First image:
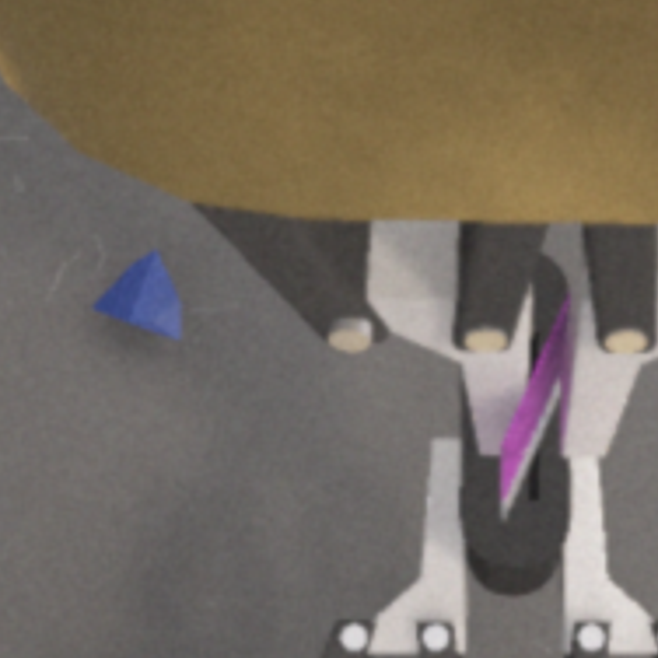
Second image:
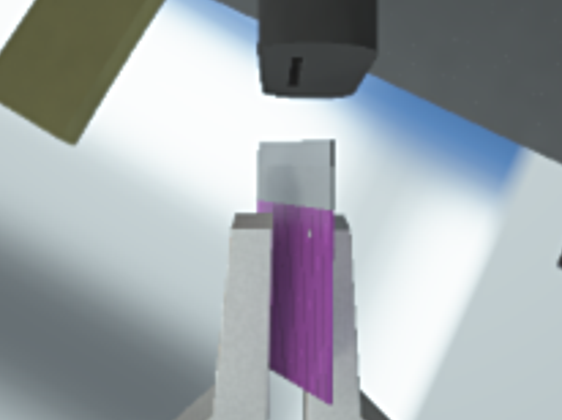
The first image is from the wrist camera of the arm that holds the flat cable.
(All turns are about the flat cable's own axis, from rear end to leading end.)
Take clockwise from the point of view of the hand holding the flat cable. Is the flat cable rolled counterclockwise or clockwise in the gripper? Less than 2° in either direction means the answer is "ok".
Clockwise
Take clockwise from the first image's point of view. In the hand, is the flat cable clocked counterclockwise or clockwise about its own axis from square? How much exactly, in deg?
Clockwise, 23°
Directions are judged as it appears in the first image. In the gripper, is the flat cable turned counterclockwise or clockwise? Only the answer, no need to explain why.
Clockwise
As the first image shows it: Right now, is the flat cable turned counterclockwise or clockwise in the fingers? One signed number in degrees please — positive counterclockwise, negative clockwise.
-23
